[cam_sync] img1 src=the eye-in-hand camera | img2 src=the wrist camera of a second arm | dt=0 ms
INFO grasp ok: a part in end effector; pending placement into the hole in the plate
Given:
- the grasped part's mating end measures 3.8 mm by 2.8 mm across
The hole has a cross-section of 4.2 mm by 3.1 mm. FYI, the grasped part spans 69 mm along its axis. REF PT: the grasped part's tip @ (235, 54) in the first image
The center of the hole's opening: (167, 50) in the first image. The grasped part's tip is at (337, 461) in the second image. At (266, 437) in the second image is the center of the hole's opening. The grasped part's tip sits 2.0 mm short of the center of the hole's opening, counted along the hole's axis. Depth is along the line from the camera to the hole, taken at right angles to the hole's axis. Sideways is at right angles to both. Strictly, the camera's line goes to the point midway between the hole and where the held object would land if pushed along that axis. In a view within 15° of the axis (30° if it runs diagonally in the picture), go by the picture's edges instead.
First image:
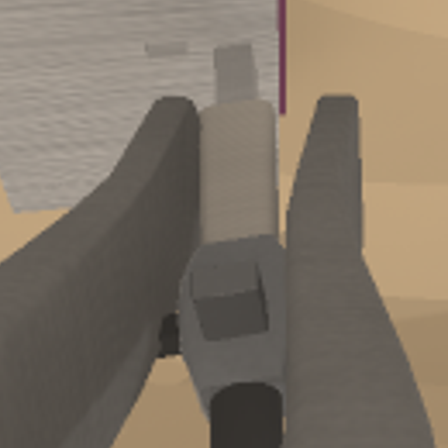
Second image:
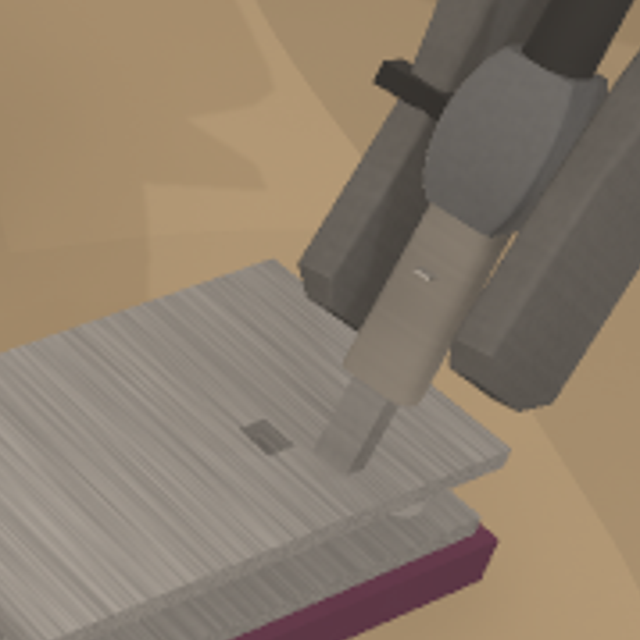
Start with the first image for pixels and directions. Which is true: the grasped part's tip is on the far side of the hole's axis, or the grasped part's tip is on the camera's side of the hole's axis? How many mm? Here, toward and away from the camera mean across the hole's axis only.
camera's side, 1.7 mm

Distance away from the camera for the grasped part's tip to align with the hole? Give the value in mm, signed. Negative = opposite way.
1.7

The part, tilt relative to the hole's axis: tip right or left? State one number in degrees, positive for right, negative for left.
1

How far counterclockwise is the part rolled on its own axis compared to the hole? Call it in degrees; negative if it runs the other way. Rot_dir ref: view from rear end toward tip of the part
7

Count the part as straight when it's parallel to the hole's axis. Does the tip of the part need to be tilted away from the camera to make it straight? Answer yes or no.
no

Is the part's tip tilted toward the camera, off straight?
No.

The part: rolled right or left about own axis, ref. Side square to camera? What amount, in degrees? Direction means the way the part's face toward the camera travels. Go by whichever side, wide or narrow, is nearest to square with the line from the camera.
Hard to tell from this view: somewhere between 29° left and 14° right. I'd look again from closer, or from another side.
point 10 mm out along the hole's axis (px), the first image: (169, 137)
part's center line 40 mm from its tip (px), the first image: (246, 407)
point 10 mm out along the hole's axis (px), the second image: (294, 353)
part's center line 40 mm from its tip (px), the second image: (559, 58)
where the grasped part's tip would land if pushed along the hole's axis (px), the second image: (331, 477)
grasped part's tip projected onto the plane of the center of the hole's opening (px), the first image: (234, 37)

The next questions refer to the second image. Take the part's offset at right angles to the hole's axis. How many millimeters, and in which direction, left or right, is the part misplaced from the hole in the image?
6.4 mm, right

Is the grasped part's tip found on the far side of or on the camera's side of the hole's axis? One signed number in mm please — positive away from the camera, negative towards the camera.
-2.7

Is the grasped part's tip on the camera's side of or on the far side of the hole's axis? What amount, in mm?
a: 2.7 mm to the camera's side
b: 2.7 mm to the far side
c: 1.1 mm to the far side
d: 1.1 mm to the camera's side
a
